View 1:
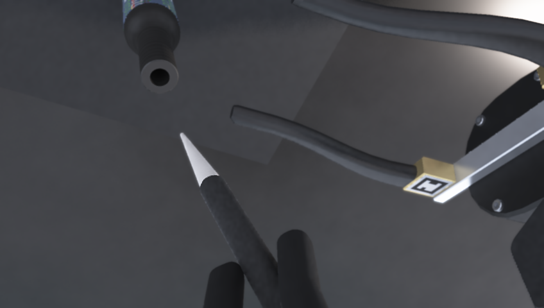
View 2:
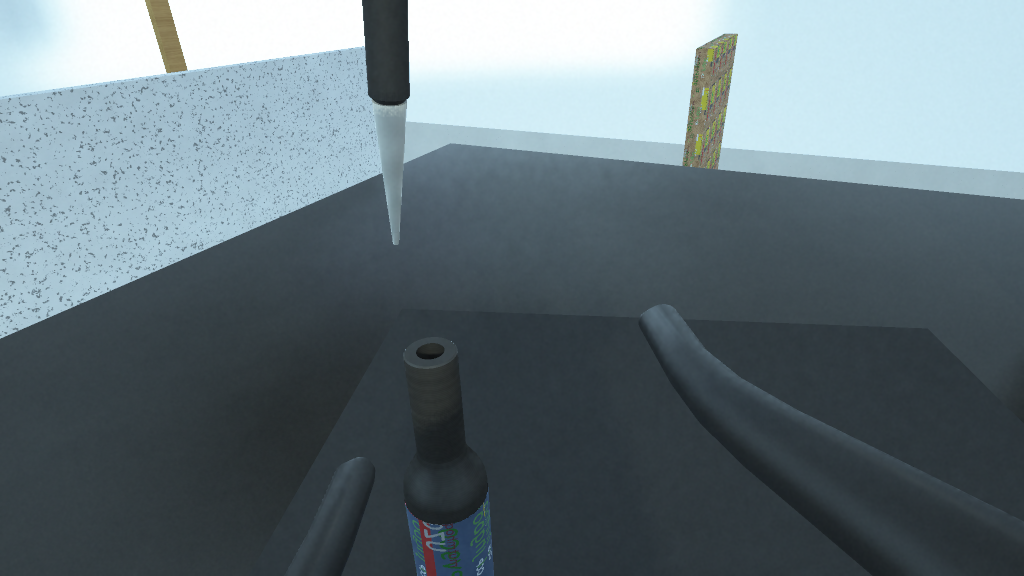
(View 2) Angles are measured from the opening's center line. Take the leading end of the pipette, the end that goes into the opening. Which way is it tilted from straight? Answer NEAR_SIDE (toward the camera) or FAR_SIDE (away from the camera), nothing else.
FAR_SIDE

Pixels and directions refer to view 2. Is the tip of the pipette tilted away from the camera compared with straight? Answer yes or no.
yes

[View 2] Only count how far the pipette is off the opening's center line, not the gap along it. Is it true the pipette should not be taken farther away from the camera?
No

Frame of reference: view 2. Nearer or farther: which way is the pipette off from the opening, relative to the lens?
Nearer

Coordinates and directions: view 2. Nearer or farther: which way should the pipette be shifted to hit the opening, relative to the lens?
Farther

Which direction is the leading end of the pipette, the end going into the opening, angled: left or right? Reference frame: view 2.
left

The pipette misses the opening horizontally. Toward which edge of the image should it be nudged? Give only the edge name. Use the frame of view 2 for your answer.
right
